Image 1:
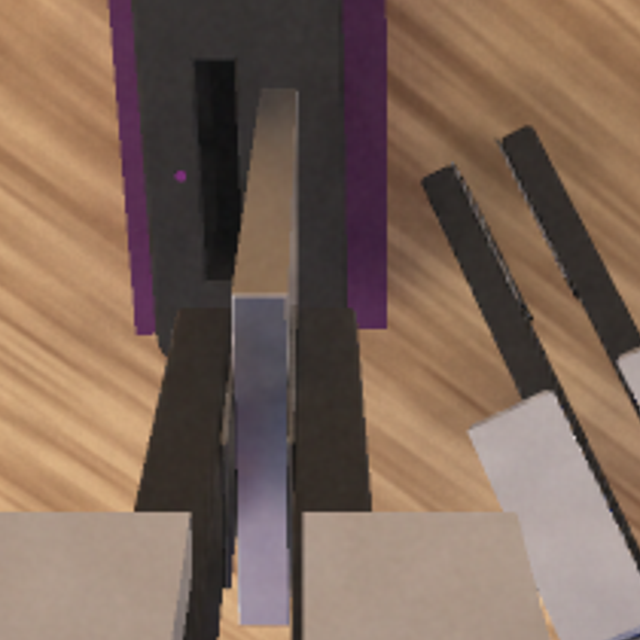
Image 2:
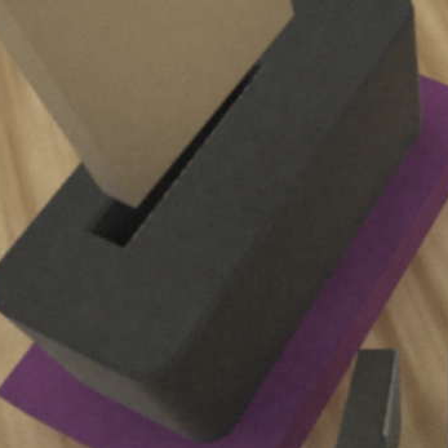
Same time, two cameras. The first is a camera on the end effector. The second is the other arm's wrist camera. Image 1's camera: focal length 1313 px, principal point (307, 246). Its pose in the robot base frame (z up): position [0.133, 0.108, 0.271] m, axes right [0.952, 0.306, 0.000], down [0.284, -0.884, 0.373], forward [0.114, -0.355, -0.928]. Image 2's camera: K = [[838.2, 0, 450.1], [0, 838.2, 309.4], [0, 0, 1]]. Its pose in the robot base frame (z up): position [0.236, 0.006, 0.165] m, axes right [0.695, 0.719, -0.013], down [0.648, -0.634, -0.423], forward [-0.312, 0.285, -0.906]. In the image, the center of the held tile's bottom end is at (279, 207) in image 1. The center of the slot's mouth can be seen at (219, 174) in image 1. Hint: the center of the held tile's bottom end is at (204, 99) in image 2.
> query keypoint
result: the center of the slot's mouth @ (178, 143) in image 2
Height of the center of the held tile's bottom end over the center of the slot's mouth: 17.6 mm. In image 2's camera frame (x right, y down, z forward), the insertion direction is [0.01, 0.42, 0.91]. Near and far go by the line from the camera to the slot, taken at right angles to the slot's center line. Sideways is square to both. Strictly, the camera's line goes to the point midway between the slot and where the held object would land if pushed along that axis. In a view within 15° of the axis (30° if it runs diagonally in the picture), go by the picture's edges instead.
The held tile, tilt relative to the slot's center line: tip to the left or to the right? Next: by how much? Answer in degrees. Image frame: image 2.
0°
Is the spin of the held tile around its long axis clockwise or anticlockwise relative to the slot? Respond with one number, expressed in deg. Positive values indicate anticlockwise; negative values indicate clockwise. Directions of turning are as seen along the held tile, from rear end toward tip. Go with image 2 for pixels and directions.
-1
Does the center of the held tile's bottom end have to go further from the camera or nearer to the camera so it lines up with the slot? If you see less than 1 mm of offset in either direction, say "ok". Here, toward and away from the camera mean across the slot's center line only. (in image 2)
further
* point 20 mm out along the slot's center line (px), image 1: (212, 213)
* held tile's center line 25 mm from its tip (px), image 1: (275, 263)
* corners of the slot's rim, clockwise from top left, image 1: (193, 60), (233, 59), (244, 281), (206, 282)
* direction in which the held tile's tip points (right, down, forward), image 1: [0.00, -0.36, 0.93]
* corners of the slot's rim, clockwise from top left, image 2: (228, 51), (261, 64), (122, 246), (87, 230)
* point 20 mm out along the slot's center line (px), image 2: (137, 62)
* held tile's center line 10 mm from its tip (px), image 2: (184, 51)
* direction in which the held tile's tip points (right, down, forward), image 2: [0.01, 0.43, 0.90]
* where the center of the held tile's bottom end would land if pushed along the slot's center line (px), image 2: (233, 167)
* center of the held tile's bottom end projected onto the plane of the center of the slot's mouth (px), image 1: (281, 173)
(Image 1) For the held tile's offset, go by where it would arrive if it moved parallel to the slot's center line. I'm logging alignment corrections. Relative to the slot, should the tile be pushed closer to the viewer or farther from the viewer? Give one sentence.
It should be pushed farther from the viewer.
